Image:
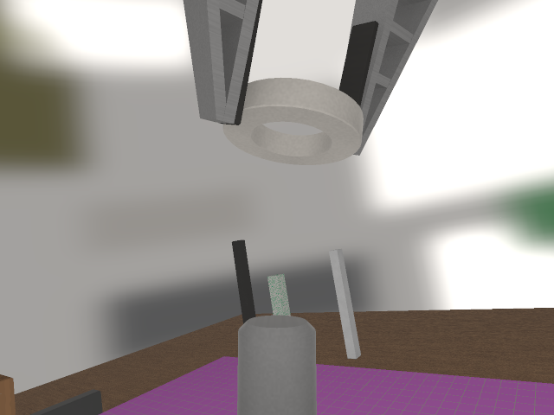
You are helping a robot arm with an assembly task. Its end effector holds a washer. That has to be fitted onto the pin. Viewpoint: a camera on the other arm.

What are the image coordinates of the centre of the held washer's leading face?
(291, 141)

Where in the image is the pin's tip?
(277, 321)

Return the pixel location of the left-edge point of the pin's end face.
(247, 320)

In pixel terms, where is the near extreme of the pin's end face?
(276, 327)

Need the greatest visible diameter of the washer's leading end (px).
139 px

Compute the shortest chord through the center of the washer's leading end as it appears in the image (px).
58 px

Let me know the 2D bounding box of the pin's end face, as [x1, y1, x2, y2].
[246, 315, 307, 327]

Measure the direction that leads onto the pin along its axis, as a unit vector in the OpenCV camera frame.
[0.00, 0.99, -0.11]

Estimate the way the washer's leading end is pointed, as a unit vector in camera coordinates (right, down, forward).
[-0.12, 0.97, -0.22]

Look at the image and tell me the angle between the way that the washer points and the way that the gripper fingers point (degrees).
21°

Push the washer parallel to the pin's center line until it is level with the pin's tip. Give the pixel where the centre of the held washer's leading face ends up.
(291, 313)

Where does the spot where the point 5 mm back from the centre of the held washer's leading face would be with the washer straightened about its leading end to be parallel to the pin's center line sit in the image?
(291, 122)

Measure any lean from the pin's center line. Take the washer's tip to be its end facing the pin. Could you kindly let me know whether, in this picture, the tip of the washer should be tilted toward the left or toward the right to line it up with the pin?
The tip should be tilted toward the right.

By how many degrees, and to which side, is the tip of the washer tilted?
7° to the left

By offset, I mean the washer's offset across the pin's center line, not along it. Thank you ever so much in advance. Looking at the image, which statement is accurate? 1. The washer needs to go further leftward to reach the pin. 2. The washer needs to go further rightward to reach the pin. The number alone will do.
1

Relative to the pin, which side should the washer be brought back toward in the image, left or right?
Left

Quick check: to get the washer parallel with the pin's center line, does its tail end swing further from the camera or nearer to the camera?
nearer

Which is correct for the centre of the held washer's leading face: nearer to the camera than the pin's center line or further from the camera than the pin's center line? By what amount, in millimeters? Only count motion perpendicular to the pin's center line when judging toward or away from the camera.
further, 9.3 mm

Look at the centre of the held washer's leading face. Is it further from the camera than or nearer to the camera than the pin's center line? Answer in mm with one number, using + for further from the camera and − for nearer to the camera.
9.3
